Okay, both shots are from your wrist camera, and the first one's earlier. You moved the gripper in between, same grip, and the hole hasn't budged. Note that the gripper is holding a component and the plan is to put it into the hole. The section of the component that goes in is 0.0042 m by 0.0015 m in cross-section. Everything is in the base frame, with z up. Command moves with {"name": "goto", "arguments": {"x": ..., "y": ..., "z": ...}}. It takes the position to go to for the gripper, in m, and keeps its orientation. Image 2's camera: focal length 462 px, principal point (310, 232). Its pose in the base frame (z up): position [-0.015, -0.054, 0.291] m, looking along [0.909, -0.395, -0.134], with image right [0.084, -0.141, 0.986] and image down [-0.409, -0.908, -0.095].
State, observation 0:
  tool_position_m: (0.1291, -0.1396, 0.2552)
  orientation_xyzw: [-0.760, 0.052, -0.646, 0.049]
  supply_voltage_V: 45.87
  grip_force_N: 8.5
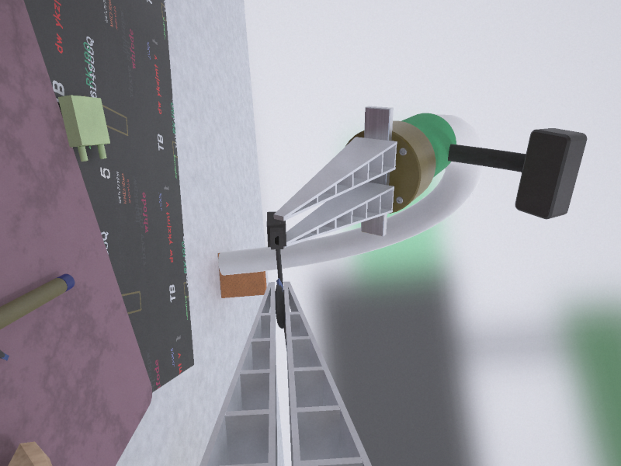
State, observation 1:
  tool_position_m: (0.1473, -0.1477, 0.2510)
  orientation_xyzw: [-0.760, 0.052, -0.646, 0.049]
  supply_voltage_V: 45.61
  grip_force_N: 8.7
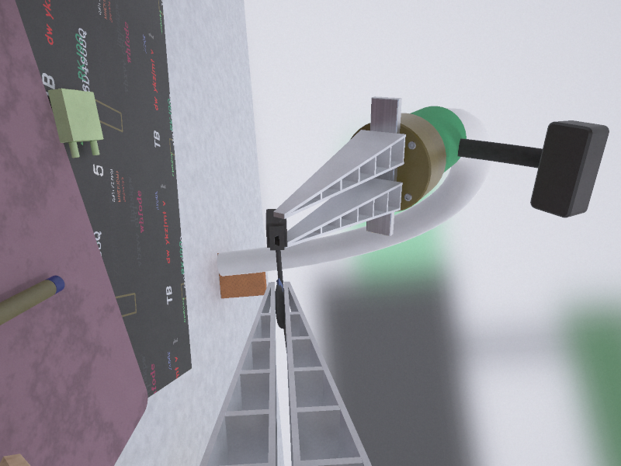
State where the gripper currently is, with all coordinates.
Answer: (0.1473, -0.1477, 0.2510)
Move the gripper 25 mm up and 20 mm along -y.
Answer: {"name": "goto", "arguments": {"x": 0.1473, "y": -0.1677, "z": 0.2760}}
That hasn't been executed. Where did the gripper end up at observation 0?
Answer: (0.1291, -0.1396, 0.2552)
